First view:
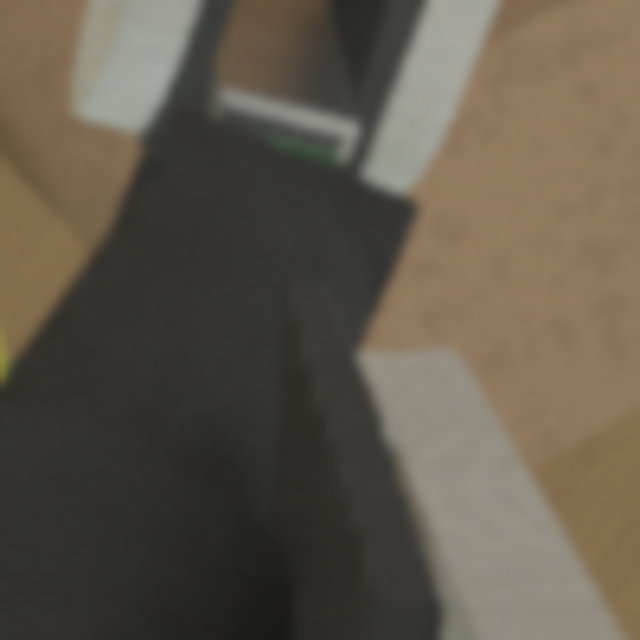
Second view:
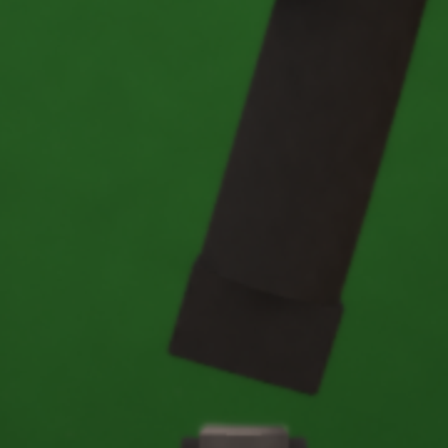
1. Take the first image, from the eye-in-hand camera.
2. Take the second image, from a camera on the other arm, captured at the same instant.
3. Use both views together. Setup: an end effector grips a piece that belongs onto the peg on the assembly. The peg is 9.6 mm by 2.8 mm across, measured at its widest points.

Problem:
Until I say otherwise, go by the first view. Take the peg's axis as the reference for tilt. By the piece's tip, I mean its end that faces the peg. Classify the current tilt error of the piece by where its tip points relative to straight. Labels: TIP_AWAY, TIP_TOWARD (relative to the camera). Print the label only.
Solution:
TIP_AWAY
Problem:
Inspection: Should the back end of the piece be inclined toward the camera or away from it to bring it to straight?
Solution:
The back end should be inclined 8° away from the camera.
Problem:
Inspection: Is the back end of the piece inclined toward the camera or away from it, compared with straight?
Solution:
The back end is inclined 8° toward the camera.
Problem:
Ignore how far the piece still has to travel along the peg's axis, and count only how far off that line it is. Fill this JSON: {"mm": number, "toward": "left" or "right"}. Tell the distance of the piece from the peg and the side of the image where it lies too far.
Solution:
{"mm": 1.5, "toward": "left"}
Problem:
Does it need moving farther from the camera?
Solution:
No.
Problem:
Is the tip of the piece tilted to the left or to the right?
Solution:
The tip is tilted to the right.
